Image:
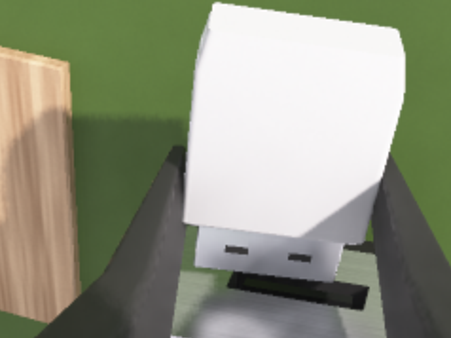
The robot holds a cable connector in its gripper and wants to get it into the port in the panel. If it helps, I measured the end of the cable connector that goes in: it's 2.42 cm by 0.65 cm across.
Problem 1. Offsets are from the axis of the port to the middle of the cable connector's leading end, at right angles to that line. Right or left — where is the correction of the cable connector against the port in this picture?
Right
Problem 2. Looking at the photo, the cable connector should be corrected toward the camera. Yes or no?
Yes
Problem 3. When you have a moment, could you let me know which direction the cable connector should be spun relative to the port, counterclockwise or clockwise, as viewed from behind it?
Clockwise
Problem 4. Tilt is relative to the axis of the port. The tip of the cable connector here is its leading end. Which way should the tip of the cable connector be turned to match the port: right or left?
Right
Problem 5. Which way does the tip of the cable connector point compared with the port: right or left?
Left
